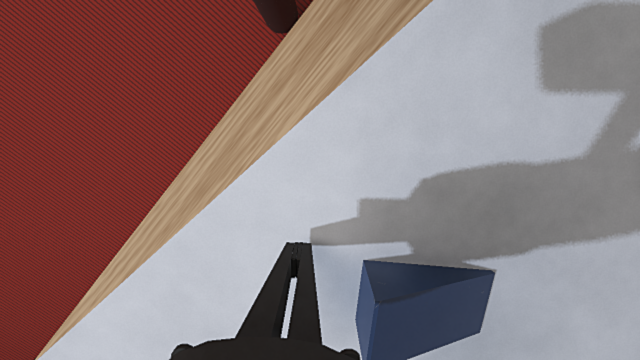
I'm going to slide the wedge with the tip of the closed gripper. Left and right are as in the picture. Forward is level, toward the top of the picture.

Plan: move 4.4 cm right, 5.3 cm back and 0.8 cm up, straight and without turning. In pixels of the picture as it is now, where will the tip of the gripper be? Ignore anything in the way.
(381, 349)

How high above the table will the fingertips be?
2.1 cm

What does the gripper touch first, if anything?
The wedge
